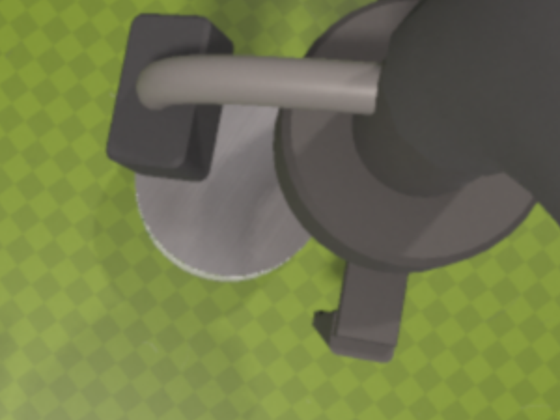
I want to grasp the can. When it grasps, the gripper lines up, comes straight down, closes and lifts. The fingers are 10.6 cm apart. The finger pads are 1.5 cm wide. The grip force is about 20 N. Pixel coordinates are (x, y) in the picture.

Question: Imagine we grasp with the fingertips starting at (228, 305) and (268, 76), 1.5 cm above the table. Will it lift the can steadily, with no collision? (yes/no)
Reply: yes
